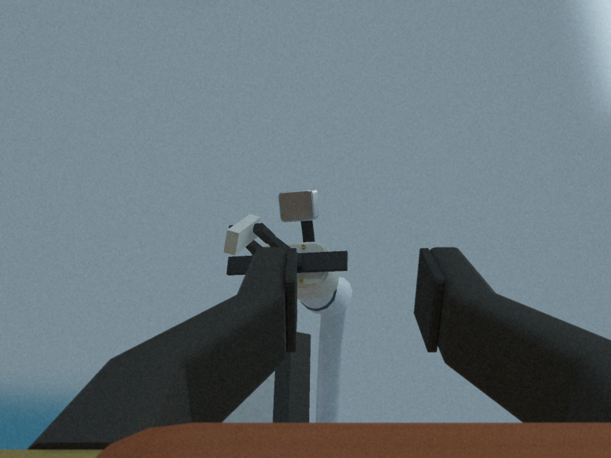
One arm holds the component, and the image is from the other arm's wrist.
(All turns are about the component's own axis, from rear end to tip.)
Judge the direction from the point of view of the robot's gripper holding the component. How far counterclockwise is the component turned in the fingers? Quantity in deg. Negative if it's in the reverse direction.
20

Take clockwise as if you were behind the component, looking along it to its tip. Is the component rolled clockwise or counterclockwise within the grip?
Counterclockwise

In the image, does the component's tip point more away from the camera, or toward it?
Toward

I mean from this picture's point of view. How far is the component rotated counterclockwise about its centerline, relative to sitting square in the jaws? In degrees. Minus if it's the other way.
-20

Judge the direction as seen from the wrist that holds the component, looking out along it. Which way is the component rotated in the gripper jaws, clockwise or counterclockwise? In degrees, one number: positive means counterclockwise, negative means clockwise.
20
